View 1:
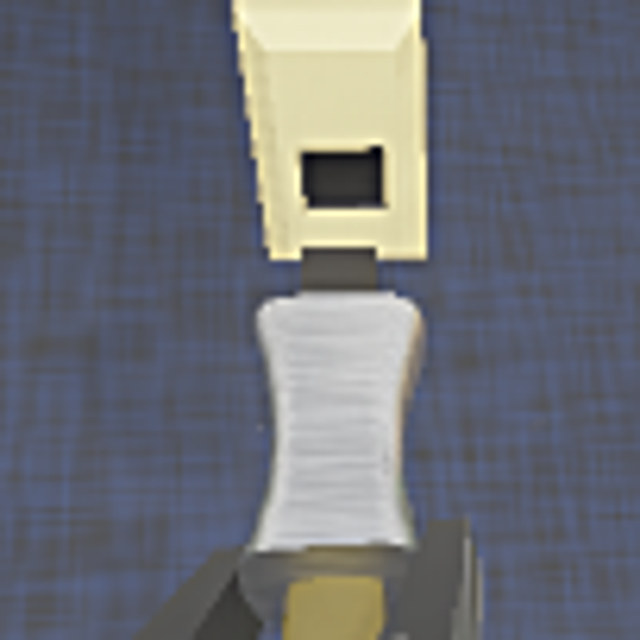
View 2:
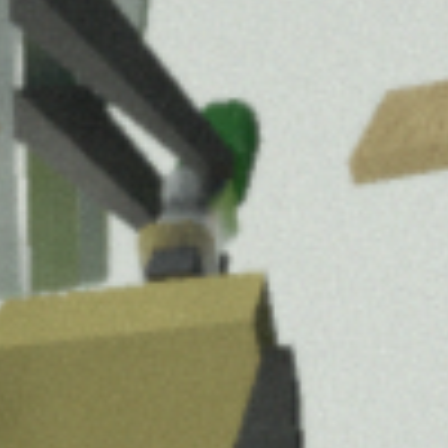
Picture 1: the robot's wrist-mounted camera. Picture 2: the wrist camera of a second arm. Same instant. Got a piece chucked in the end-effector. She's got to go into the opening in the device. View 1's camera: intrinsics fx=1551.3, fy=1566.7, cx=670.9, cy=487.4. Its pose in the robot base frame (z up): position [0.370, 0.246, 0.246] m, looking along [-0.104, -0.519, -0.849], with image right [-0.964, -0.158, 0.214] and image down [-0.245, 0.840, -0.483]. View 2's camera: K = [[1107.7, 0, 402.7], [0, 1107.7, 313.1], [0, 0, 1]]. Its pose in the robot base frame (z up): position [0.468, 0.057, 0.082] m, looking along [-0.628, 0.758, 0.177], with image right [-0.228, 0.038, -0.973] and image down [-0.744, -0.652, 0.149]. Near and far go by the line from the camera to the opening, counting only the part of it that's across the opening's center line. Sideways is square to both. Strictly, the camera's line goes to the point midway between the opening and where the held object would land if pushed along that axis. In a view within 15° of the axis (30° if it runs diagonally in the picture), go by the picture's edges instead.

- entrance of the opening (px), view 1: (343, 179)
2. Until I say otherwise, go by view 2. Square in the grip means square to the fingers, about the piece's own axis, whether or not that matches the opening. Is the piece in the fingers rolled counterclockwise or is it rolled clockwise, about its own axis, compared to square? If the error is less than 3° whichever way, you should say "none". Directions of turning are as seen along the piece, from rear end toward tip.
clockwise
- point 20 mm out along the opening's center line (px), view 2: (198, 274)
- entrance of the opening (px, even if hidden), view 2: (171, 337)
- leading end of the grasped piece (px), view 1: (342, 271)
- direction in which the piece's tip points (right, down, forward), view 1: [-0.11, -0.80, 0.59]
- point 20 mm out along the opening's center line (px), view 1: (348, 346)
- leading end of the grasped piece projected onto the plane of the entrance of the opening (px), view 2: (149, 337)
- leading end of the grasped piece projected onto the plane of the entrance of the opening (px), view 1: (339, 158)
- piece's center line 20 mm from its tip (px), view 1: (338, 456)
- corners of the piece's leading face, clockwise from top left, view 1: (301, 246), (375, 244), (381, 295), (310, 298)
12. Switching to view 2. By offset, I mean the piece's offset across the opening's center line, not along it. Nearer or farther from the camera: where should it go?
nearer
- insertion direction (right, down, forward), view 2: [0.01, 0.40, -0.92]
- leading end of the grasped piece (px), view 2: (171, 292)
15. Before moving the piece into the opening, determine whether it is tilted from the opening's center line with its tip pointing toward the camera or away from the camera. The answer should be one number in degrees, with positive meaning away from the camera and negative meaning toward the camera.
1
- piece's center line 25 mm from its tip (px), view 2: (195, 223)
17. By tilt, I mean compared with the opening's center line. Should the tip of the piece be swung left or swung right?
It should be swung left.
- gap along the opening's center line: 14 mm
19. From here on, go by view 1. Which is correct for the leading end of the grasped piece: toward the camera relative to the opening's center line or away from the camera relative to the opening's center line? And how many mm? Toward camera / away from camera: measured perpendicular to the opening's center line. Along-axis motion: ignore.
toward, 3 mm
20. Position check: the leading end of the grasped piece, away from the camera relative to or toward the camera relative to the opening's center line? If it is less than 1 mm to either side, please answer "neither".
toward
